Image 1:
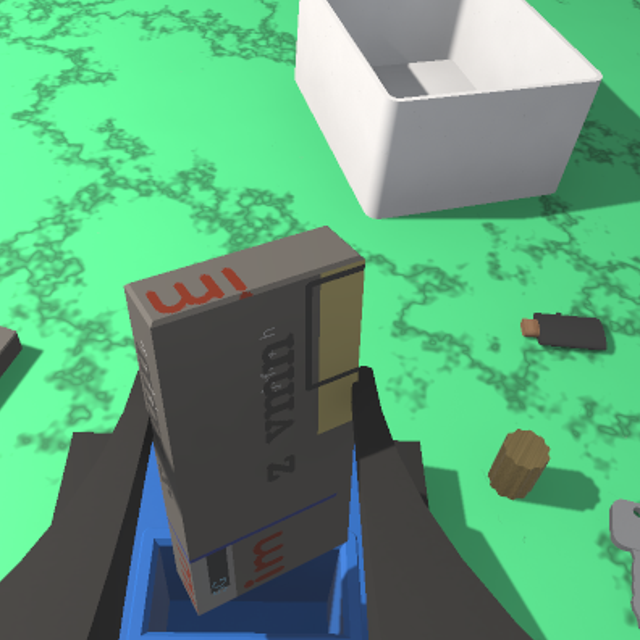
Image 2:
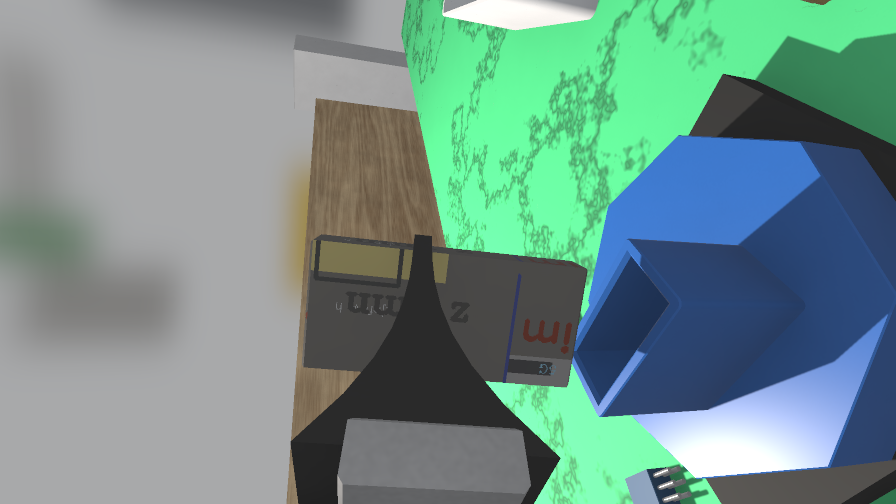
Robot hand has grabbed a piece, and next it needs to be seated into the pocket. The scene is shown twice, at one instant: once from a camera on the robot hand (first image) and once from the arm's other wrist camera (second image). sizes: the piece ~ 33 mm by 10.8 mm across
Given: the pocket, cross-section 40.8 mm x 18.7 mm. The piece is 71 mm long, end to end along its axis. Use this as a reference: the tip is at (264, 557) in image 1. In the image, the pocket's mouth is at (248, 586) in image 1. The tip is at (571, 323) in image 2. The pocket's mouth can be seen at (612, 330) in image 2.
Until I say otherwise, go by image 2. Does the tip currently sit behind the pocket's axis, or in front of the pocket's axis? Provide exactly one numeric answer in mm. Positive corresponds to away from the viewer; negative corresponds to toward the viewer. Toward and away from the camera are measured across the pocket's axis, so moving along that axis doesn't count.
-2.1
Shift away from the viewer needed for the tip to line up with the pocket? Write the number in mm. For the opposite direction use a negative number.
2.1
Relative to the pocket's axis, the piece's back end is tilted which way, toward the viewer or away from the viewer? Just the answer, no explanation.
Away
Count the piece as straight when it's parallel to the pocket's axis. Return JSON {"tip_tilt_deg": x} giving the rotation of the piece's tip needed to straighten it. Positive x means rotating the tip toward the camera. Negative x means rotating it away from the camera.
{"tip_tilt_deg": -10}
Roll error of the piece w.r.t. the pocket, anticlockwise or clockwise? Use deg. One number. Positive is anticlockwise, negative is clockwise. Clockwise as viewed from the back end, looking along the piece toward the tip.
28
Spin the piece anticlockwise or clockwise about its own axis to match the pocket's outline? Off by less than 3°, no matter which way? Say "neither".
Clockwise
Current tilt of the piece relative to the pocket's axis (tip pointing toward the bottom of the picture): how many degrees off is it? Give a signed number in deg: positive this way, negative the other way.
5
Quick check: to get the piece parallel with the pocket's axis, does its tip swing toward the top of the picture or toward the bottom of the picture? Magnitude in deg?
5° up
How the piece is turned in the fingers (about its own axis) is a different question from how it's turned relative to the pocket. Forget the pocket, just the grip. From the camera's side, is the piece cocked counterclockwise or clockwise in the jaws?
counterclockwise
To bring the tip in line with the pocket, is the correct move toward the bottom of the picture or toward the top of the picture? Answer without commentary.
Down
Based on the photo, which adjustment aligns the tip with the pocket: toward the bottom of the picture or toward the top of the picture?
Down
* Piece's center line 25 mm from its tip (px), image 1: (259, 477)
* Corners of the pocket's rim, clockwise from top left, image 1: (158, 543), (340, 546), (344, 632), (147, 630)
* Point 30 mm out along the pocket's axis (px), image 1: (249, 524)
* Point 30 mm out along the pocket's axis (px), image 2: (517, 331)
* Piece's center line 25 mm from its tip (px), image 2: (482, 314)
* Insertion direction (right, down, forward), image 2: [0.96, 0.04, 0.28]
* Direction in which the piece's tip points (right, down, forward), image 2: [0.99, 0.10, 0.10]
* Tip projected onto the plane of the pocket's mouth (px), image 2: (616, 323)
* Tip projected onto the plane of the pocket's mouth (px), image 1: (262, 585)
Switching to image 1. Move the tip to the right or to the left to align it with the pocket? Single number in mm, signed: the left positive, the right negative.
3.0
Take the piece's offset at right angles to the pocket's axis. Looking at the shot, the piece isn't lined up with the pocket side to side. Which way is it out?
Right
